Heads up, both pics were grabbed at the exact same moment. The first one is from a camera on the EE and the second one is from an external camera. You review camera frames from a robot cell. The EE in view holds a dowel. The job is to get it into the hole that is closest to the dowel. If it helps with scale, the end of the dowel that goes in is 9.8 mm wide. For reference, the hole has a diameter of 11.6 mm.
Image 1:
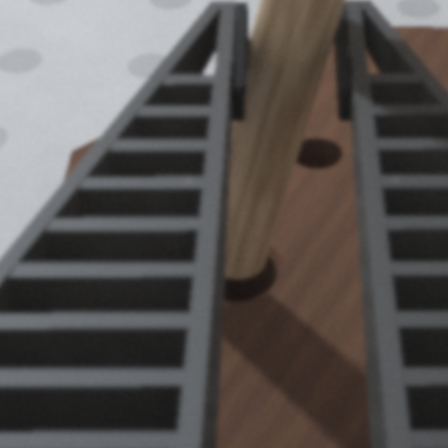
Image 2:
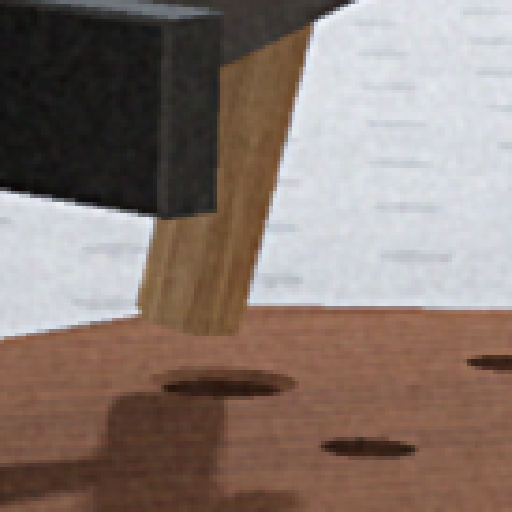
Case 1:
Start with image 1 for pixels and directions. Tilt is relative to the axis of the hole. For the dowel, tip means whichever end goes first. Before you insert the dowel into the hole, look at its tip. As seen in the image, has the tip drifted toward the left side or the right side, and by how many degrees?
The left side, 14.1 degrees
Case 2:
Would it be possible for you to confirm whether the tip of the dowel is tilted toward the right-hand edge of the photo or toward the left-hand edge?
It is tilted toward the left-hand edge.
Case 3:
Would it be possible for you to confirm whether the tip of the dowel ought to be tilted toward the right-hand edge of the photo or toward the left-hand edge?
It ought to be tilted toward the right-hand edge.
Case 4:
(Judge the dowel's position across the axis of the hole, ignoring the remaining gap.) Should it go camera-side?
No.
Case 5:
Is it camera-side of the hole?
Yes.
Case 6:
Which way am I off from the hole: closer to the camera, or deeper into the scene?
Closer to the camera.
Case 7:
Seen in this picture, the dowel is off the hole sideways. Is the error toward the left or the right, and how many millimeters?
Toward the left, 0.7 mm
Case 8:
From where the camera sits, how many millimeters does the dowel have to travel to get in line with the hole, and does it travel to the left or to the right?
0.7 mm, to the right
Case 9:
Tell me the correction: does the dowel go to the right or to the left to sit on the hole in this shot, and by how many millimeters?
To the right, 0.7 millimeters
